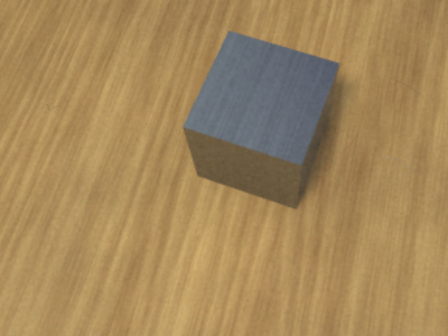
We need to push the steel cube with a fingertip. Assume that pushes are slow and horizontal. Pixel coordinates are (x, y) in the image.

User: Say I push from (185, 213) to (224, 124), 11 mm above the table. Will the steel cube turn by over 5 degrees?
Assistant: Yes.
